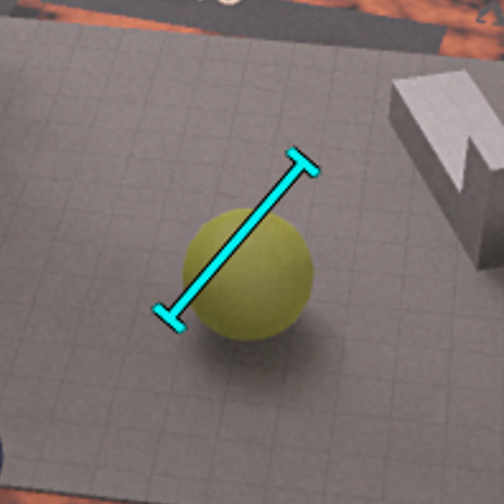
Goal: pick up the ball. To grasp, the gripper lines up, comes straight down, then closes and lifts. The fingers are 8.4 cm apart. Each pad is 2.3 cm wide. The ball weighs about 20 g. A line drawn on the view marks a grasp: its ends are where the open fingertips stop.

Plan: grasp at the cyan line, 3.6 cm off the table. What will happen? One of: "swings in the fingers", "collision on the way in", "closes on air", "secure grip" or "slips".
slips
